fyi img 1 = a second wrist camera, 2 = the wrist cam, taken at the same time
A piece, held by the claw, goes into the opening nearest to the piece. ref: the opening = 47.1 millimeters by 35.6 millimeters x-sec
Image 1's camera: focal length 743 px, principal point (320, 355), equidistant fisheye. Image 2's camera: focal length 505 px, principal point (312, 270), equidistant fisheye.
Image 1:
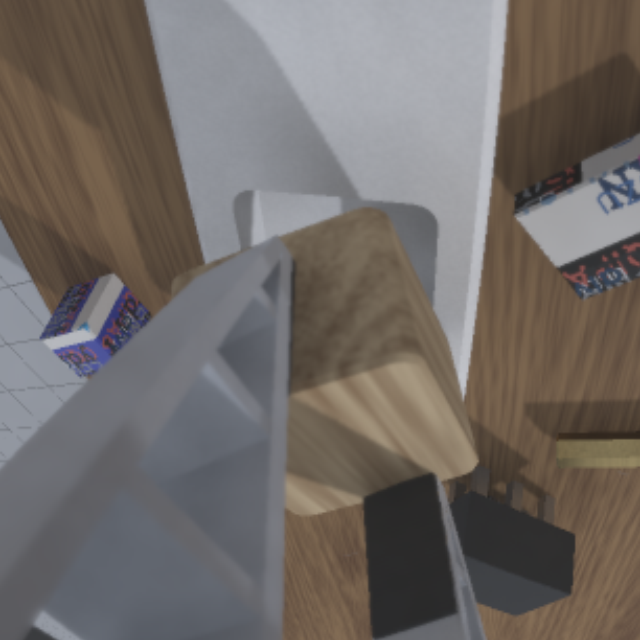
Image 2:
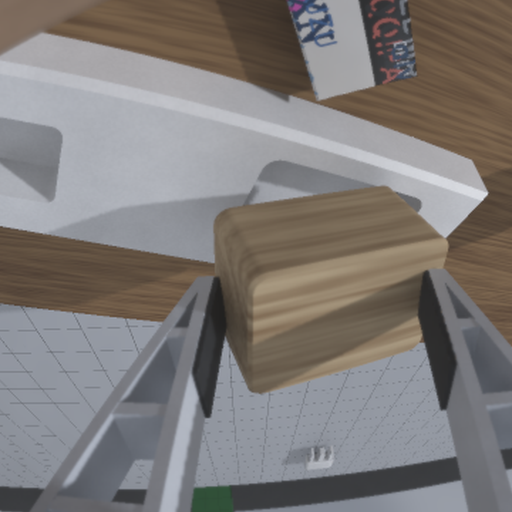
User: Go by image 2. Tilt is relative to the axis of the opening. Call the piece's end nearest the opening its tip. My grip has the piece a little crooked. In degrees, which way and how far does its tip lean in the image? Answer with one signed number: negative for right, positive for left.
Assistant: 18°

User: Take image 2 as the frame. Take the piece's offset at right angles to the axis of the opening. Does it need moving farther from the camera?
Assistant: Yes.

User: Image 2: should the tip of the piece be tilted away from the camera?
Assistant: no

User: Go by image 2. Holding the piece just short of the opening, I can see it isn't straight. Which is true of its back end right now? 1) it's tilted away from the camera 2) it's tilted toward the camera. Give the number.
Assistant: 2

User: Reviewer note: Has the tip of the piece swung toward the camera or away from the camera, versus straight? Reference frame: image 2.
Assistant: The tip has swung 12° away from the camera.

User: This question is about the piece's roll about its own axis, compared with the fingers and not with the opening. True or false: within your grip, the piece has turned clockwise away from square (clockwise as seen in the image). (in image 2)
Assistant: True

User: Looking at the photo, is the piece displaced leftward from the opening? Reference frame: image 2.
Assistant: Yes

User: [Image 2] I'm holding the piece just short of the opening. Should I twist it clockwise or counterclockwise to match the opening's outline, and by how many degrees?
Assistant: Clockwise, 17 degrees.

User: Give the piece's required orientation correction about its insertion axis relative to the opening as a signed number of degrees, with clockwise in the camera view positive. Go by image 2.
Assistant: 17°
